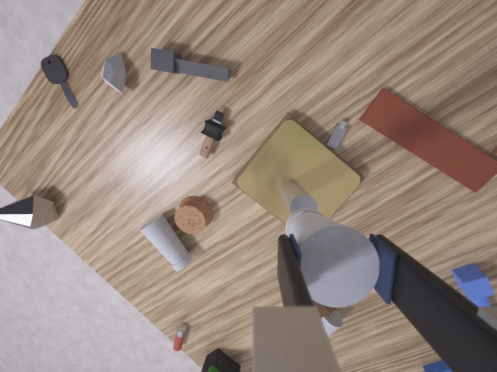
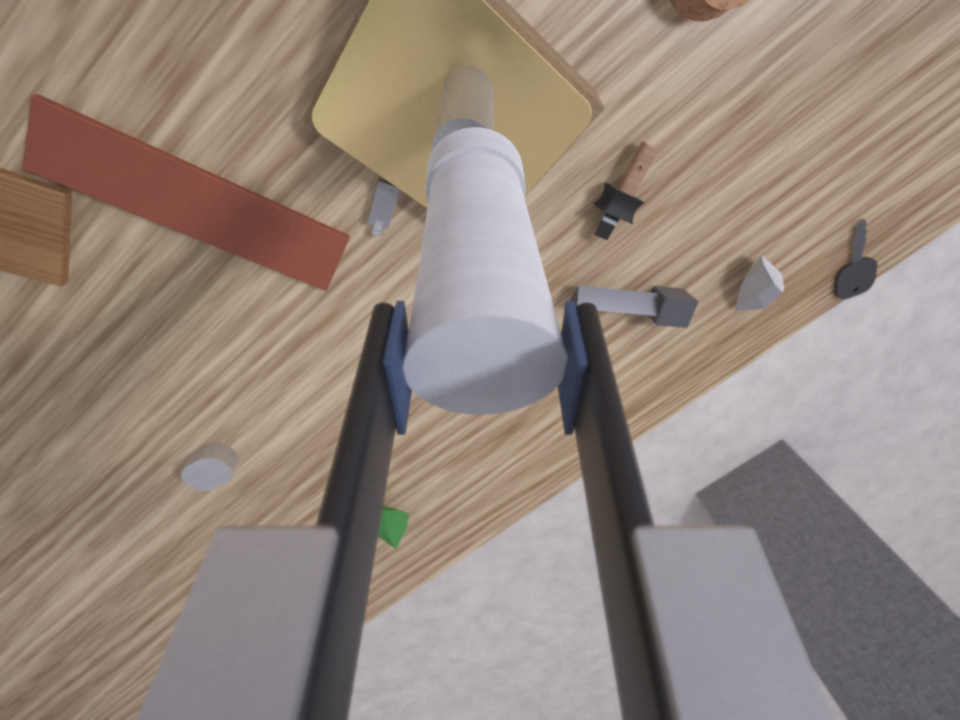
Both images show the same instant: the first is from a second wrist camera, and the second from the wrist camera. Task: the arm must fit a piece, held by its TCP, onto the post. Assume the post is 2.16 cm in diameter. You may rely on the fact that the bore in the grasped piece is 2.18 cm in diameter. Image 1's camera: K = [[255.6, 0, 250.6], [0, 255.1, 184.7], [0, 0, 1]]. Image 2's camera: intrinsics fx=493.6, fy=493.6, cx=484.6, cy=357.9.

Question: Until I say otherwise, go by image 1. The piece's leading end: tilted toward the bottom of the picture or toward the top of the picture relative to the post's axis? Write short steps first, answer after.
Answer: Leading end at (306, 228)
50 mm back along its center line: (323, 250)
If it were straight, that would be at (328, 263)
The difference has a component of 13.0 px toward the top of the picture
At about 1.94 px/mm, that's 13.0 / 1.94 = 6.7 mm
Its back end leans asin(6.7 / 50) = 8° that way, so its leading end points toward the bottom of the picture
Final answer: down
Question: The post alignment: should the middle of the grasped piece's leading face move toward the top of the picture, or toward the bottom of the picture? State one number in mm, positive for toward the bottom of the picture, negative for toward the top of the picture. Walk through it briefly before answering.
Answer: Leading end at (306, 228), post at (303, 207)
Gap along the axis ≈ 31.0 mm
Pushed straight on, it lands at (297, 214)
Its miss has a component of 7.0 px toward the bottom of the picture
Scale that way ≈ 1.22 px/mm
Offset = 7.0 / 1.22 = 5.7 mm
Final answer: -5.7
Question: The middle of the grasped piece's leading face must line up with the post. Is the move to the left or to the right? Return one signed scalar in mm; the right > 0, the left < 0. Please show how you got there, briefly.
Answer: Leading end at (306, 228), post at (303, 207)
Gap along the axis ≈ 31.0 mm
Pushed straight on, it lands at (297, 214)
Its miss has a component of 5.6 px to the left
Scale that way ≈ 1.26 px/mm
Offset = 5.6 / 1.26 = 4.4 mm
Final answer: 4.4
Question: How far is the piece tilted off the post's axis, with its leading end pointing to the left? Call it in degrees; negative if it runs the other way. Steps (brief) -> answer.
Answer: Leading end at (306, 228)
50 mm back along its center line: (323, 250)
If it were straight, that would be at (328, 263)
The difference has a component of 4.6 px to the left
At about 2.07 px/mm, that's 4.6 / 2.07 = 2.2 mm
Its back end leans asin(2.2 / 50) = 3° that way, so its leading end points to the right
Final answer: -3
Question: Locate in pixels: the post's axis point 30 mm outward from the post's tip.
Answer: (312, 219)
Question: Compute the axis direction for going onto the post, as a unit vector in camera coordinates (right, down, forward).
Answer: [0.00, -0.18, 0.98]
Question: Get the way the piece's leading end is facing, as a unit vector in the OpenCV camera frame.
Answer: [0.04, -0.05, 1.00]
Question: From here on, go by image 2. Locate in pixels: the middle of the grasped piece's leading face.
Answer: (474, 173)
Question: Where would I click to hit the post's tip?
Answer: (463, 151)
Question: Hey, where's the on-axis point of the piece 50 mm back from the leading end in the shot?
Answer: (481, 295)
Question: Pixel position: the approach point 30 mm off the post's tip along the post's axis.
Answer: (460, 191)
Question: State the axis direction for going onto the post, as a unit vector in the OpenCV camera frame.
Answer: [0.00, -0.70, 0.72]
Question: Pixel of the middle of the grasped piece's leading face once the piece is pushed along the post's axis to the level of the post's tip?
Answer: (476, 134)
